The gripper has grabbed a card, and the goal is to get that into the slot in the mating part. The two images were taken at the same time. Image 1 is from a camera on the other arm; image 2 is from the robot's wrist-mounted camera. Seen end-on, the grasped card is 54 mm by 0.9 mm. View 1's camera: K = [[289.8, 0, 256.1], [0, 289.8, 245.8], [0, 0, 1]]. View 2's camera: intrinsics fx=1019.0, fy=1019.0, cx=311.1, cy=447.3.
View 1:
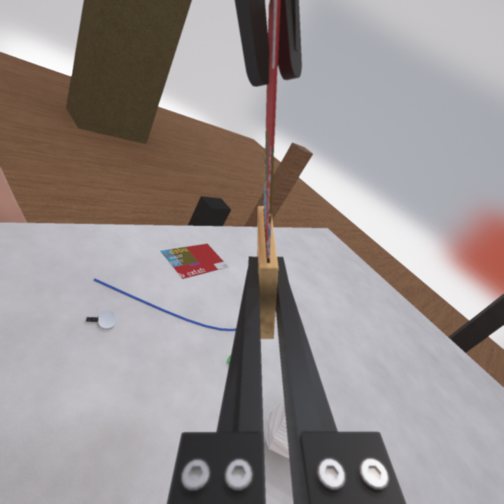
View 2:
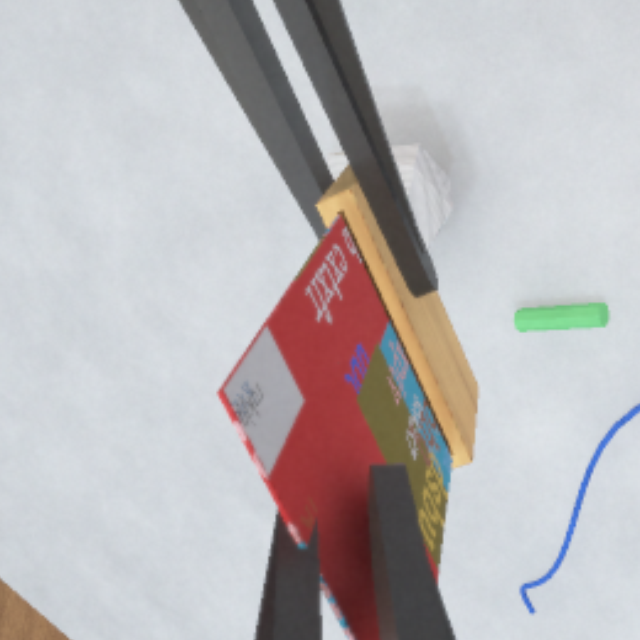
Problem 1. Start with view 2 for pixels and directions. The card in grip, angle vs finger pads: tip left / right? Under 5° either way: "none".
Right
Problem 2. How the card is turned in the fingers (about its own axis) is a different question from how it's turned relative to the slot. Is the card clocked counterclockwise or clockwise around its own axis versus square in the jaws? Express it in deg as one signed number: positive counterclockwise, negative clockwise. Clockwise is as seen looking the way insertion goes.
26
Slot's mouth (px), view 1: [266, 231]
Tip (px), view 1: [266, 226]
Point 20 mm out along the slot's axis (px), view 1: [267, 190]
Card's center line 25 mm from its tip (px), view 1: [267, 175]
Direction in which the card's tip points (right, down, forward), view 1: [-0.01, 0.86, 0.51]
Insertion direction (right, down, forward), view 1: [-0.01, 0.86, 0.51]
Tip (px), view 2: [397, 343]
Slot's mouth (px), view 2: [397, 339]
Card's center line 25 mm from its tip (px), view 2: [382, 392]
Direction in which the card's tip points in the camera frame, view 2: [0.18, -0.43, 0.89]
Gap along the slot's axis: 2 mm
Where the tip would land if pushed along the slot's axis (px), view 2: [398, 339]
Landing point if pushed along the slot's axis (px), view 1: [266, 230]
